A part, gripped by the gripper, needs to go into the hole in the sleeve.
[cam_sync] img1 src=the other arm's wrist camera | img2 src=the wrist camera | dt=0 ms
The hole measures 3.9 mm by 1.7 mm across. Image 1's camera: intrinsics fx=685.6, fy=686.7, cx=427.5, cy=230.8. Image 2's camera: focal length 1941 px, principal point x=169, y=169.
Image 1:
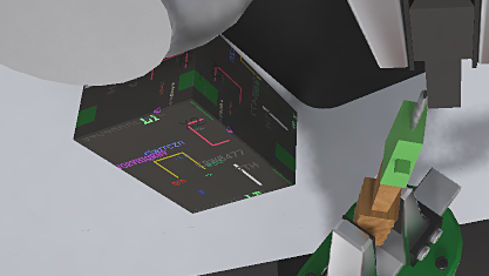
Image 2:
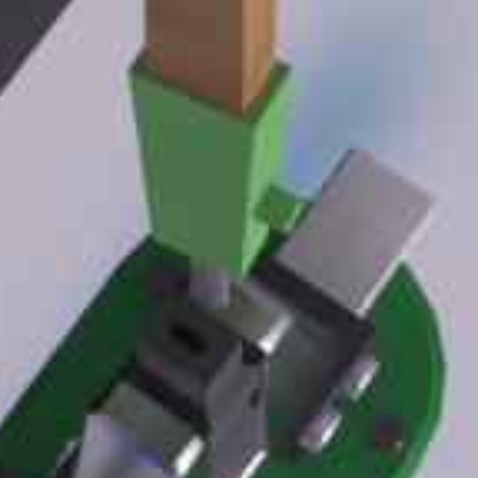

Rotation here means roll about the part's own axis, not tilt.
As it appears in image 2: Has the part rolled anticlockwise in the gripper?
No
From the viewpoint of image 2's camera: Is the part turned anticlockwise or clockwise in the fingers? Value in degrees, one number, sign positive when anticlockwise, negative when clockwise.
-30
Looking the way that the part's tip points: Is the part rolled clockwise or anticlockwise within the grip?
Clockwise
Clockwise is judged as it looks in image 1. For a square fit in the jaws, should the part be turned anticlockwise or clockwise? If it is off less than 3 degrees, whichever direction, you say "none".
Clockwise
